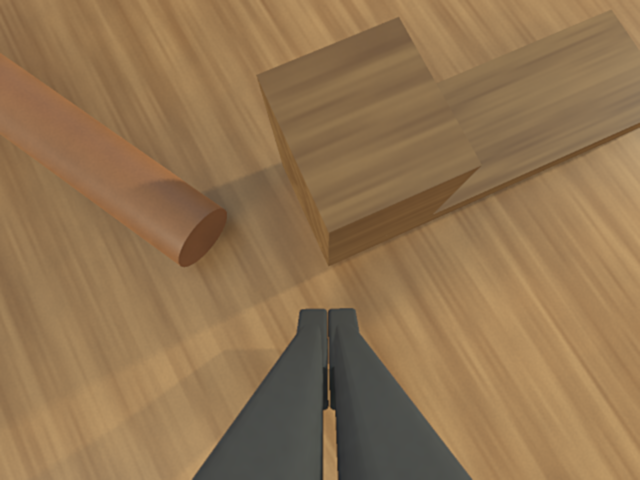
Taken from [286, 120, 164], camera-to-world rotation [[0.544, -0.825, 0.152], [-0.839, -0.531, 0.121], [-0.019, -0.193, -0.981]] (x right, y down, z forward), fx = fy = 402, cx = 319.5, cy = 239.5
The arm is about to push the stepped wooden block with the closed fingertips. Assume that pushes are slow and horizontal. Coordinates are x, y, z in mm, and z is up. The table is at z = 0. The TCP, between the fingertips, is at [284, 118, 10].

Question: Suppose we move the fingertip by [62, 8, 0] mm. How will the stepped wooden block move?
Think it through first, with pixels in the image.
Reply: The push goes from [327, 326] to [395, 181].
In the image, it goes mostly up.
The center of mass is at [425, 144]. Projected to the push's height, it's at [417, 159].
The push's line passes left of the center of mass.
Pushing up, left of the center of mass, turns it clockwise.
Answer: It slides, and turns clockwise by about 20° (seen from above).

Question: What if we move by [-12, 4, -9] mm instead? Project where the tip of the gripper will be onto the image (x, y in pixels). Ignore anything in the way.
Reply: [301, 347]

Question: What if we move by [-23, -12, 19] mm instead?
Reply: [320, 410]

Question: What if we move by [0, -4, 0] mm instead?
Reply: [337, 332]

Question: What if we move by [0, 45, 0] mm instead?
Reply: [231, 262]

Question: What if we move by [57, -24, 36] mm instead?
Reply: [498, 210]

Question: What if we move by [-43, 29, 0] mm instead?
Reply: [196, 382]

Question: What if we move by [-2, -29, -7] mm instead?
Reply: [390, 373]
